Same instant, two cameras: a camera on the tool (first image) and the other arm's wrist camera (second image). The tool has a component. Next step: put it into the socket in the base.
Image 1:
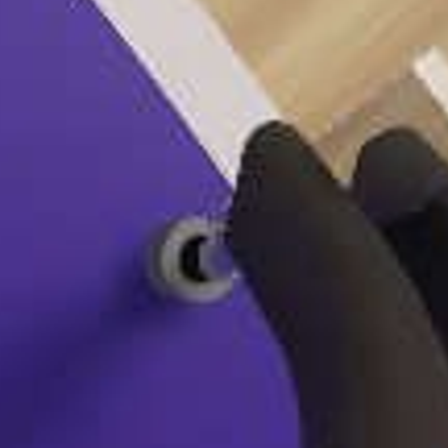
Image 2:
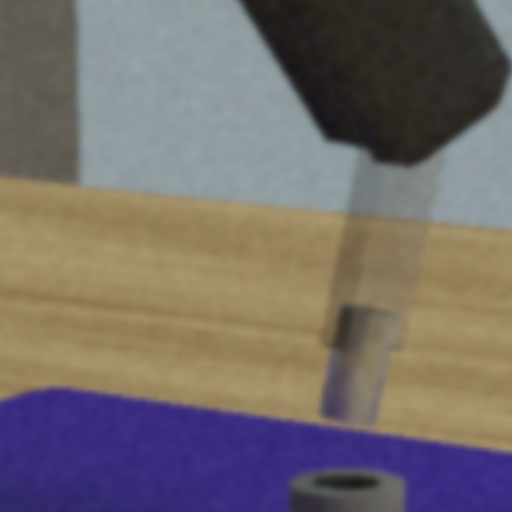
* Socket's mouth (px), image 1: (201,259)
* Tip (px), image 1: (217,260)
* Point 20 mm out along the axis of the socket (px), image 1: (272,257)
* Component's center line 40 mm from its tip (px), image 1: (409,142)
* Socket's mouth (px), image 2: (347,482)
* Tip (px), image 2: (346,419)
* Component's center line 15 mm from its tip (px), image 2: (384,235)
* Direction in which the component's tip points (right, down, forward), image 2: [-0.19, 0.94, 0.30]
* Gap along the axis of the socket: 5 mm
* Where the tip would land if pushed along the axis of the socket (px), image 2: (345,482)
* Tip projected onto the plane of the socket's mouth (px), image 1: (201,260)
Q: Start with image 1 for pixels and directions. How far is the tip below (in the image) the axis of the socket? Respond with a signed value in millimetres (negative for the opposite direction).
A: 0
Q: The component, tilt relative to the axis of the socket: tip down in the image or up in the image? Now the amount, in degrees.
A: Down, 12°
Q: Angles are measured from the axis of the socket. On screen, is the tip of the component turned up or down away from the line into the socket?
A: down
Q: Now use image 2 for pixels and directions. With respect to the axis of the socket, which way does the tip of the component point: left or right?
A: Left
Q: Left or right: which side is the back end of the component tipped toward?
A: Right
